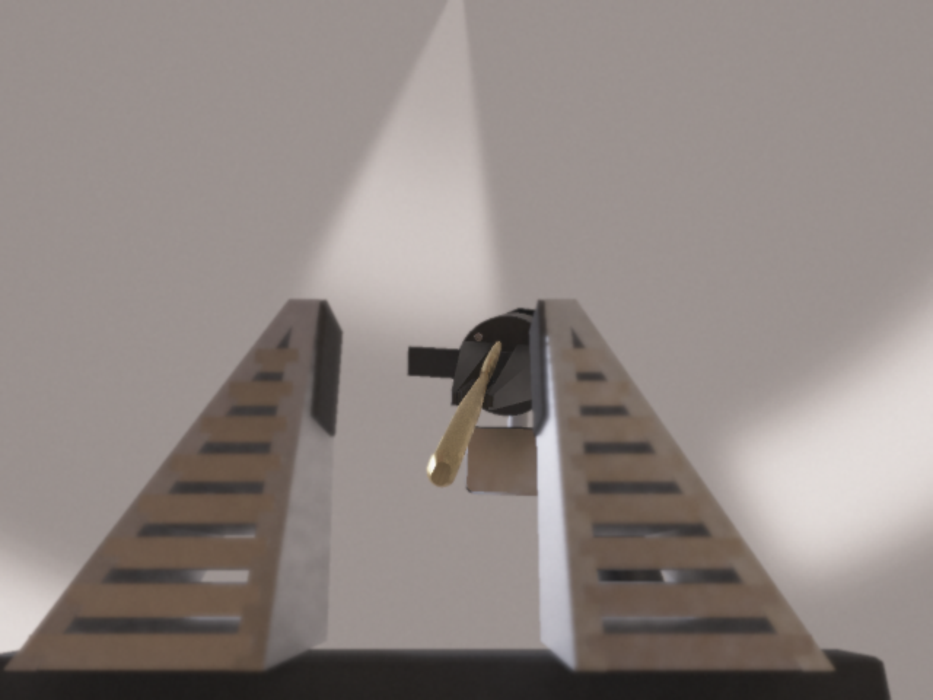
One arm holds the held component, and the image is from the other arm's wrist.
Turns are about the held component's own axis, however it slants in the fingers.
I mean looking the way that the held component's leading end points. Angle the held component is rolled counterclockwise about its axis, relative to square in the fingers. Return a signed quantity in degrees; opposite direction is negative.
+20
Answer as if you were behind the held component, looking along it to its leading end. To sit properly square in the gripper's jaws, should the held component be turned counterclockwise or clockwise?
clockwise
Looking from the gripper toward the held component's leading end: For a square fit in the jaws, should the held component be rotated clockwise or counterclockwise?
clockwise
